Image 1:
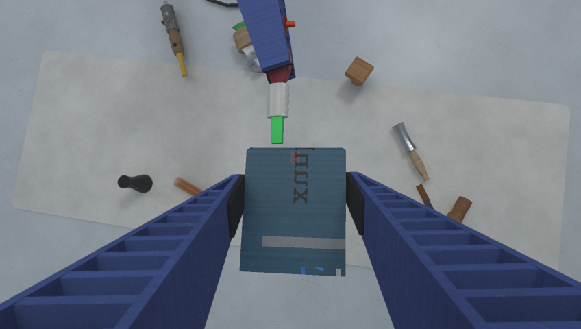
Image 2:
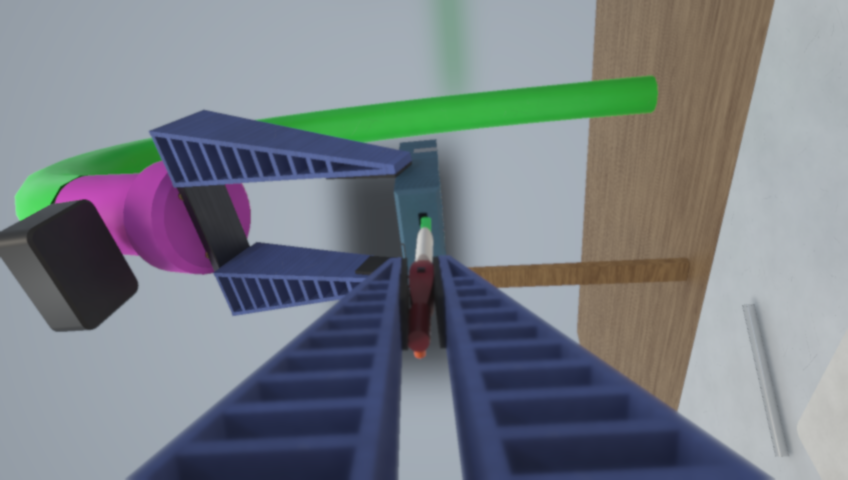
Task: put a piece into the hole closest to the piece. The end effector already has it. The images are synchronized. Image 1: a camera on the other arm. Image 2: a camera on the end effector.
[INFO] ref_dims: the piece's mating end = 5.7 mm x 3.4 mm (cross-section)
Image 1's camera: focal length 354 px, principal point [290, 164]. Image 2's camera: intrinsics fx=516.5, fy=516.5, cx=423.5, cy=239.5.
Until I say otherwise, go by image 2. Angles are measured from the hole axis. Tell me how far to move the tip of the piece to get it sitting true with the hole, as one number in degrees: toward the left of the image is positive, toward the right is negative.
2°
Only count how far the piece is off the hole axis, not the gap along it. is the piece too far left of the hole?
no
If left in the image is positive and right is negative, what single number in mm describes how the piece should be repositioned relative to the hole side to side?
+1.2 mm
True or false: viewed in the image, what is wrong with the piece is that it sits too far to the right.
True
